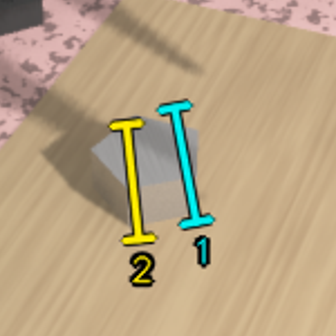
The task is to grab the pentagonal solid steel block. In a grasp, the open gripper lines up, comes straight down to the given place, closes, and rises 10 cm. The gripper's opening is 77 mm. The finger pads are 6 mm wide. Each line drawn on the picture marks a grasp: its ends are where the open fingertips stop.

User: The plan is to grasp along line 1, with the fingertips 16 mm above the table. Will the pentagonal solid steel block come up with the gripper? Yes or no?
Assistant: Yes
